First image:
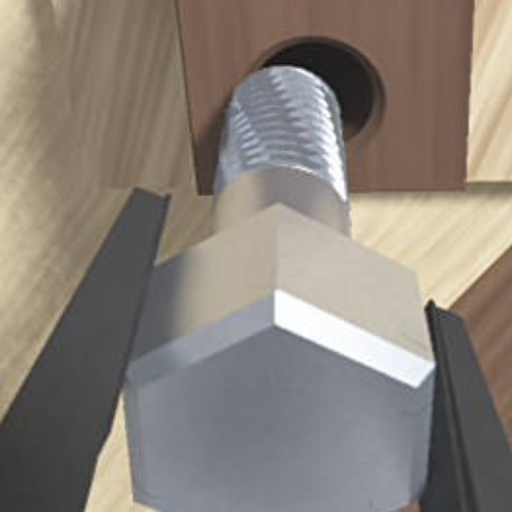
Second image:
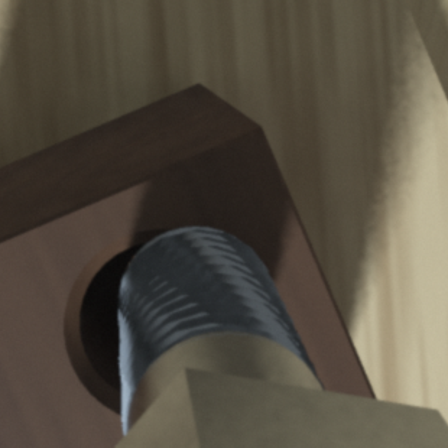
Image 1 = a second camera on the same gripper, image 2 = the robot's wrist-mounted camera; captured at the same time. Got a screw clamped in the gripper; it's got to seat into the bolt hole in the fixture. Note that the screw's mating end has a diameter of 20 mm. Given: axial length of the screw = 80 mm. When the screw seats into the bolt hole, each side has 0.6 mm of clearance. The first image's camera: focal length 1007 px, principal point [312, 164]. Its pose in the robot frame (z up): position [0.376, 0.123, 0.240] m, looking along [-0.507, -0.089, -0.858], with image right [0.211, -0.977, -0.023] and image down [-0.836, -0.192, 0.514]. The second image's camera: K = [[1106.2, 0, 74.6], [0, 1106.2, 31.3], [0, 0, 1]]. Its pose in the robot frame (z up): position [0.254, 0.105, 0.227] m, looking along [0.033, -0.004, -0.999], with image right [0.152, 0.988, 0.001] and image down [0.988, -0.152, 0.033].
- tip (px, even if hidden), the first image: [282, 116]
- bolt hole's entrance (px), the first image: [312, 103]
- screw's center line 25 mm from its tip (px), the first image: [281, 186]
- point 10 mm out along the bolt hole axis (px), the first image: [311, 131]
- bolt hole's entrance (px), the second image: [162, 327]
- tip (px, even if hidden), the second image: [194, 298]
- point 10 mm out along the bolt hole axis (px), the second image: [168, 352]
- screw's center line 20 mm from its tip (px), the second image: [210, 361]
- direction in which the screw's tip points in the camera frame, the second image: [0.02, -0.11, 0.99]
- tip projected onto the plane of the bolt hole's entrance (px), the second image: [193, 296]
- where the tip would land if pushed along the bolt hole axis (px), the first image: [282, 114]
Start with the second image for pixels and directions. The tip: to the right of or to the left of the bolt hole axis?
right
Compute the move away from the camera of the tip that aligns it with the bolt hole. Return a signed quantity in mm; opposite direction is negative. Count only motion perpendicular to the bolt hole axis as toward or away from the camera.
+2.4
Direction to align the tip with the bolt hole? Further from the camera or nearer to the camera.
further
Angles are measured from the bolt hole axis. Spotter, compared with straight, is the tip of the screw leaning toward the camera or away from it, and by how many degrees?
Toward the camera, 4°
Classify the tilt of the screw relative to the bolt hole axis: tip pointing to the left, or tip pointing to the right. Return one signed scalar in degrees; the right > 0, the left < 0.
+2
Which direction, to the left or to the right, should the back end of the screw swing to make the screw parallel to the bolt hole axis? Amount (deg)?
2° right
